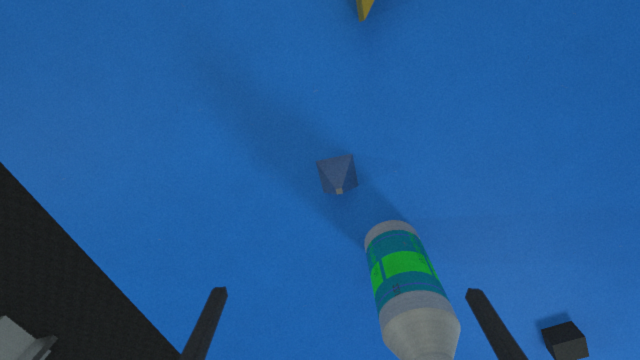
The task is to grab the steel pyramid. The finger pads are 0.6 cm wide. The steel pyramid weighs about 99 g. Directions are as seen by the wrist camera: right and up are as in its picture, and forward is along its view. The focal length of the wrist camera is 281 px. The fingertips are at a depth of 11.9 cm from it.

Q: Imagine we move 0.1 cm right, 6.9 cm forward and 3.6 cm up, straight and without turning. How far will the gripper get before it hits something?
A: All the way

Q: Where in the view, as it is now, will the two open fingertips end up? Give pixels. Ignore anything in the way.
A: (262, 196) and (413, 196)

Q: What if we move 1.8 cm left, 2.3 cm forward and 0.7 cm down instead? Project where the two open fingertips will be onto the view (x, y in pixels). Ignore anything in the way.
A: (207, 286) and (407, 287)

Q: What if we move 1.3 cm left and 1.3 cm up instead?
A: (197, 259) and (436, 260)

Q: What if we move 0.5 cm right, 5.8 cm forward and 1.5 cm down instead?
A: (265, 278) and (426, 278)

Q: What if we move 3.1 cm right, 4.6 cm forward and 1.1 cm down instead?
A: (306, 277) and (478, 278)

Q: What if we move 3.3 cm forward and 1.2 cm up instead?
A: (247, 245) and (434, 245)

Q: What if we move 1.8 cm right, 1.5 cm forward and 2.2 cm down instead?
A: (275, 324) and (487, 326)
